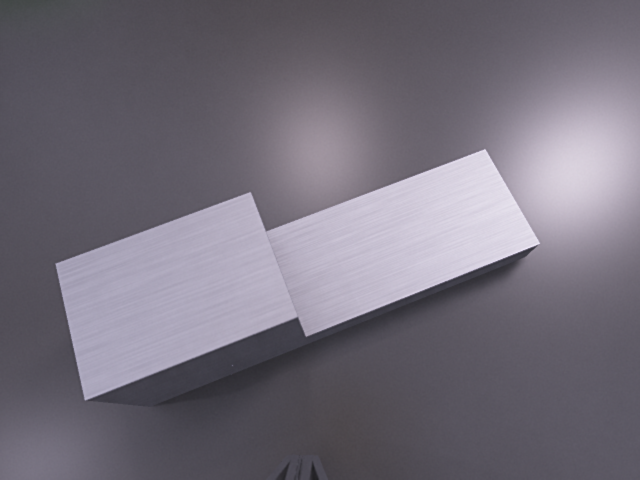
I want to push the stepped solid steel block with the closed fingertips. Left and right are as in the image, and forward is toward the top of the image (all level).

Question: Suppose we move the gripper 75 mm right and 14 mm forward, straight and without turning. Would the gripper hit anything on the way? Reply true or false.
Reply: false

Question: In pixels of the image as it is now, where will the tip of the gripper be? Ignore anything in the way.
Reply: [596, 408]

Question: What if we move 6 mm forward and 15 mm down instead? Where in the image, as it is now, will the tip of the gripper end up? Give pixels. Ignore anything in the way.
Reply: [306, 442]
